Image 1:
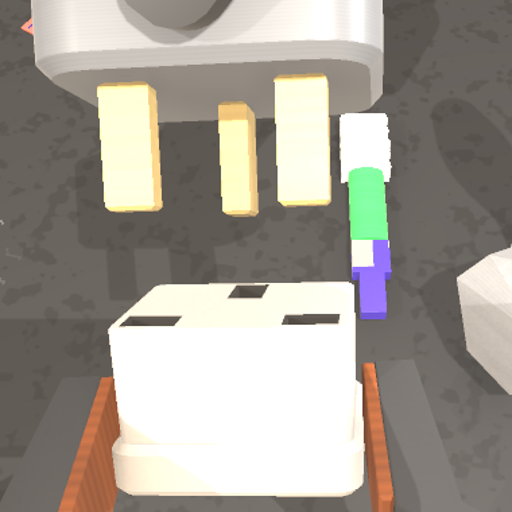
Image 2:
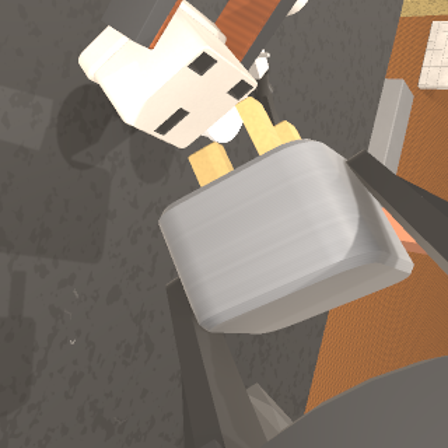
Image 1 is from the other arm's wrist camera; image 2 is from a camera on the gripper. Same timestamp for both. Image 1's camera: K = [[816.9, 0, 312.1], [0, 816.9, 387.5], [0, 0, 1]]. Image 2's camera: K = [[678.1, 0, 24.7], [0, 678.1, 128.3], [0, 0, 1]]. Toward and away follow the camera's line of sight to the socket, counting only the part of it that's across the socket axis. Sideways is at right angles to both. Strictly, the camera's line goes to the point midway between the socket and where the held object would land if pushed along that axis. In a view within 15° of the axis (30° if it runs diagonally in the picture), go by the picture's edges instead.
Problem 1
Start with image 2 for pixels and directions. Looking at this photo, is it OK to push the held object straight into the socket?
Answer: No. Tilt the held object's rear end 11° right and 3° toward the camera, pivoting on its tip. Move the held object 2.4 mm left. Then guide it straight in.
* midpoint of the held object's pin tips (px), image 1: [232, 212]
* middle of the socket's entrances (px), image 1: [241, 303]
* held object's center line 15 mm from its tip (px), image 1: [227, 99]
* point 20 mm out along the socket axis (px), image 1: [232, 162]
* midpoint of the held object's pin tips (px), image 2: [230, 134]
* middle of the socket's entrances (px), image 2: [193, 102]
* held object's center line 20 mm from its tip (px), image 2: [266, 208]
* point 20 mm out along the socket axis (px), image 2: [237, 161]
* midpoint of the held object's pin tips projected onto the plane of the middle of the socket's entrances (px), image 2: [201, 96]
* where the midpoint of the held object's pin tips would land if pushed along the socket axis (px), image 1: [238, 307]

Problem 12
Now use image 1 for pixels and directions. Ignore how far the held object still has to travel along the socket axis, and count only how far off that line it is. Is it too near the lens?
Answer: Yes
